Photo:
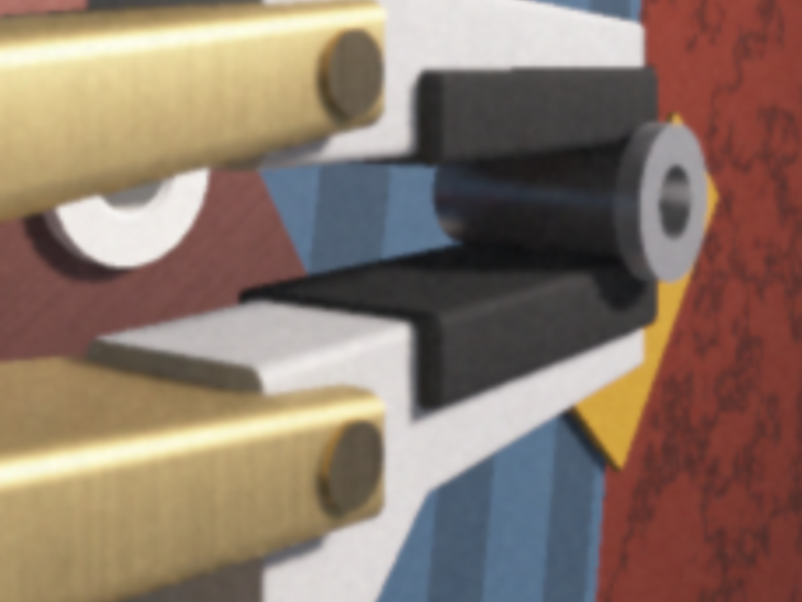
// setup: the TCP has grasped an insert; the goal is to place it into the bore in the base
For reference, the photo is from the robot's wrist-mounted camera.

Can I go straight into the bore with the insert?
Not yet. Shift the insert 2.2 mm toward the camera. Then guide it straight in.
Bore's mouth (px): [135, 166]
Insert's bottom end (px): [463, 188]
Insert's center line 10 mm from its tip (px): [570, 195]
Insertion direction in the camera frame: [-0.82, 0.00, 0.57]
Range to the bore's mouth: 12.8 cm
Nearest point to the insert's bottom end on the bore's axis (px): [447, 189]
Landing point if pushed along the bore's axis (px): [152, 166]
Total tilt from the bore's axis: 1 deg
